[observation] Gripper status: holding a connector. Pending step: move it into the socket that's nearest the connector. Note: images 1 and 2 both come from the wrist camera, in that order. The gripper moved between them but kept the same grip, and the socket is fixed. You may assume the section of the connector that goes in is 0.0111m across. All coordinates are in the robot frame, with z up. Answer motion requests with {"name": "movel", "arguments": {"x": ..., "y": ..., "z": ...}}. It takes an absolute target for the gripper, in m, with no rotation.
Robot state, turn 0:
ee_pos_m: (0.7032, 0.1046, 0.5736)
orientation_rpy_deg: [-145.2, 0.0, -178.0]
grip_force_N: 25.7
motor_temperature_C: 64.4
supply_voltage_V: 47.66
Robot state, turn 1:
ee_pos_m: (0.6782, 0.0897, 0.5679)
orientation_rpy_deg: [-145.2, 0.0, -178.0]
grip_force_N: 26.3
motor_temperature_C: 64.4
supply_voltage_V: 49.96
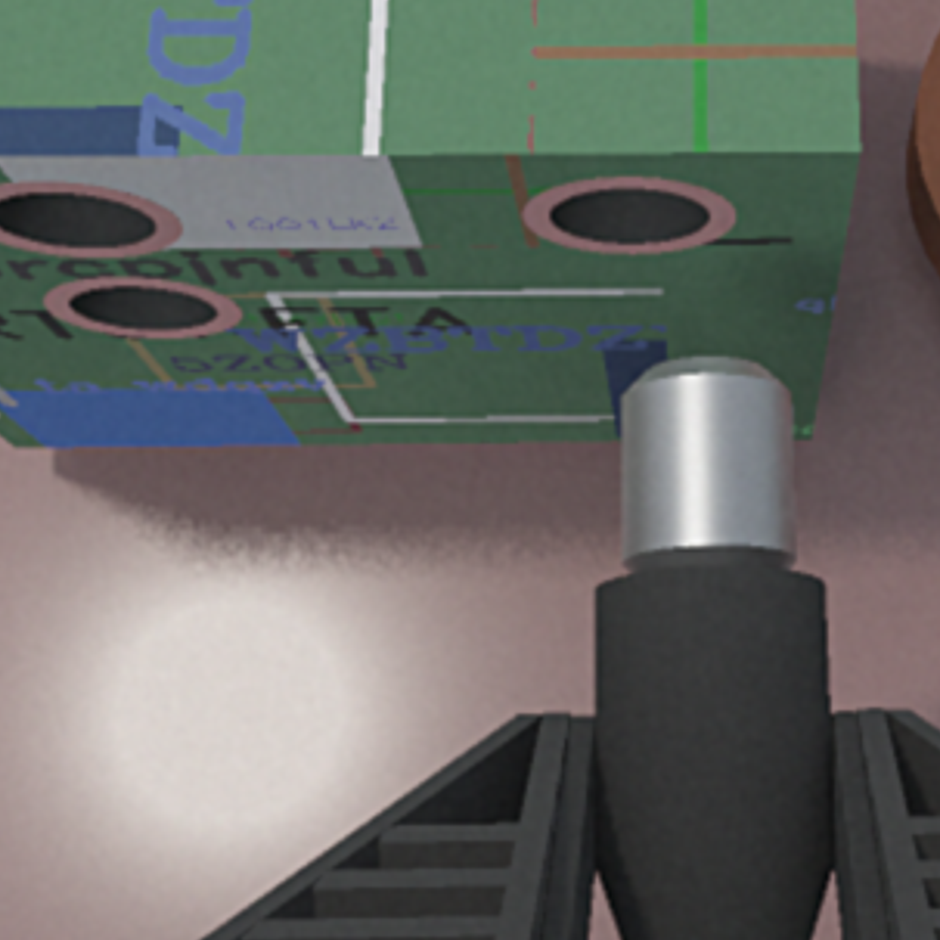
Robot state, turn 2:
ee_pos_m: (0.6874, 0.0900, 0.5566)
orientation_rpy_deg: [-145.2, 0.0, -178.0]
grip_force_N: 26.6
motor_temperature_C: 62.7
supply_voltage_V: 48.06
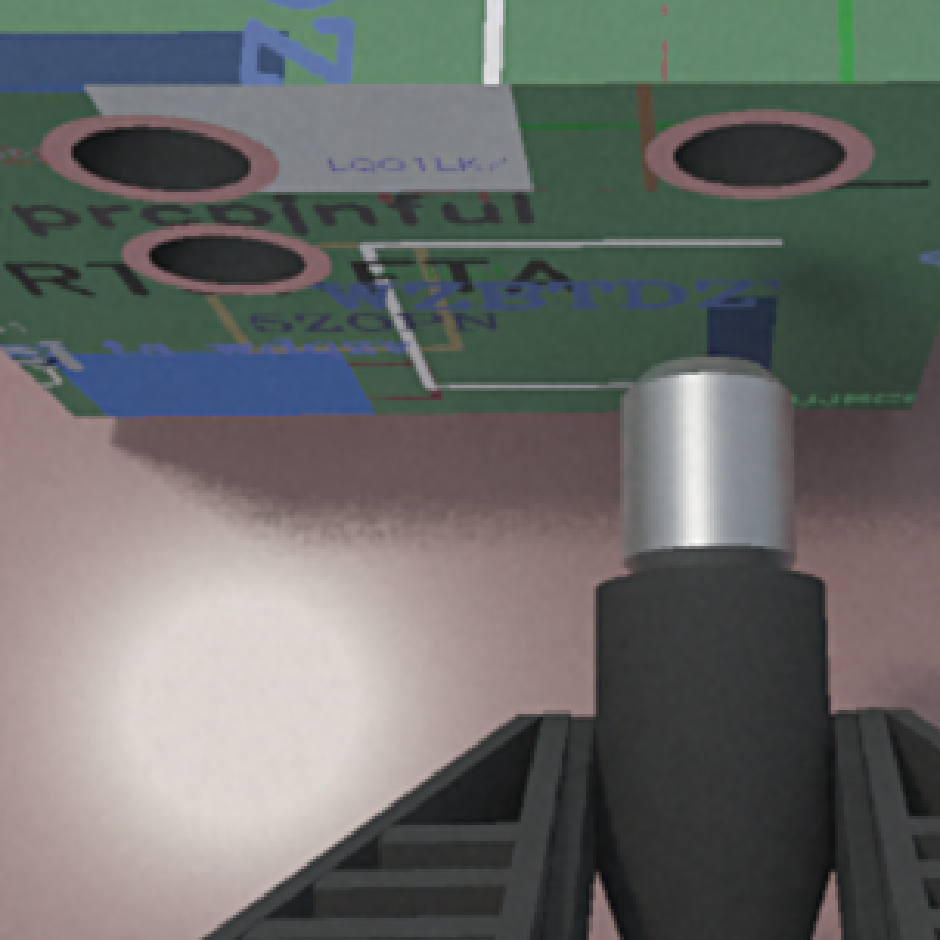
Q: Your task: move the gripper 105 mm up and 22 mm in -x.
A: {"name": "movel", "arguments": {"x": 0.6654, "y": 0.0900, "z": 0.6616}}
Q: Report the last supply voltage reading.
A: 48.06 V
